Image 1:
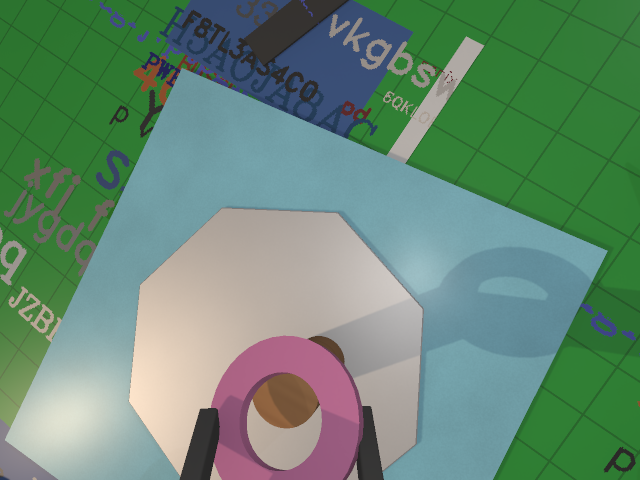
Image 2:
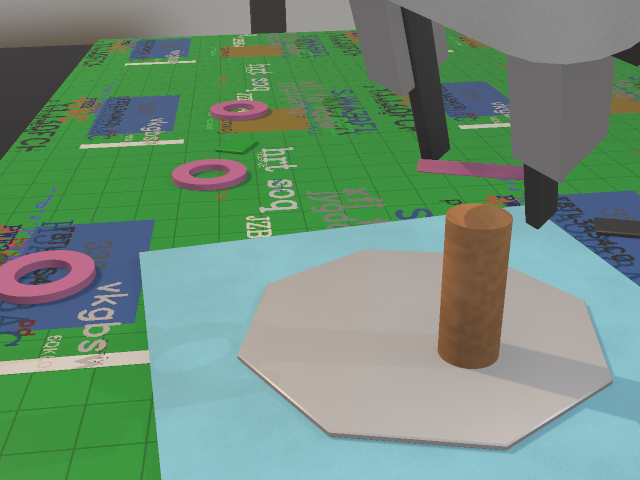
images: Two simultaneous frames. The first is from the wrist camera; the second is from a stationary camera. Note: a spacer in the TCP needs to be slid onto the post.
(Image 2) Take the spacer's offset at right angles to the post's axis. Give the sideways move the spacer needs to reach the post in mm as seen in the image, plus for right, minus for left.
-2.1 mm
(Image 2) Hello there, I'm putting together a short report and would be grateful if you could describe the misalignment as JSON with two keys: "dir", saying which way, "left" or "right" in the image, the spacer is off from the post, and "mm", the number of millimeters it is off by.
{"dir": "right", "mm": 2.1}
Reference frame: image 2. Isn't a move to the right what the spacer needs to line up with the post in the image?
No
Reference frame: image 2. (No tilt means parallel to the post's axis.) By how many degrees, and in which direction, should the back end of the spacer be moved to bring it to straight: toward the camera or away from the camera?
20°, toward the camera
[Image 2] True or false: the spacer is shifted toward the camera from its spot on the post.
True
